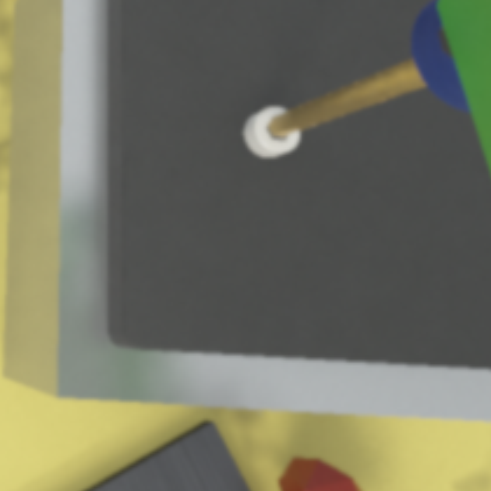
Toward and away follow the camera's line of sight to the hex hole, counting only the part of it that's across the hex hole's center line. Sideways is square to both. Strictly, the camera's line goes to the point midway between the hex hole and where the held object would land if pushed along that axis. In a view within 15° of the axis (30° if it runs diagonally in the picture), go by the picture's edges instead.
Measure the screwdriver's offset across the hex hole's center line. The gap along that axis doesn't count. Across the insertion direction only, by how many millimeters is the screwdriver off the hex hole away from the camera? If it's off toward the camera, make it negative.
-1 mm

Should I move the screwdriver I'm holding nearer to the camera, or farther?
I should move it farther.

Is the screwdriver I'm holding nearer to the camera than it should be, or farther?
It's nearer than it should be.

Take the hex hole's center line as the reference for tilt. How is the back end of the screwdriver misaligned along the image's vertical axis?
Tilted down

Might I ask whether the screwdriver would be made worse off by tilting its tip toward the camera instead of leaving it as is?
No

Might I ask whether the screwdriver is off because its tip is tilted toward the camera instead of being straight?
No

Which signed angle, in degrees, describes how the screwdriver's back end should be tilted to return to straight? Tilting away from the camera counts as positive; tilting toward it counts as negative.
+2°
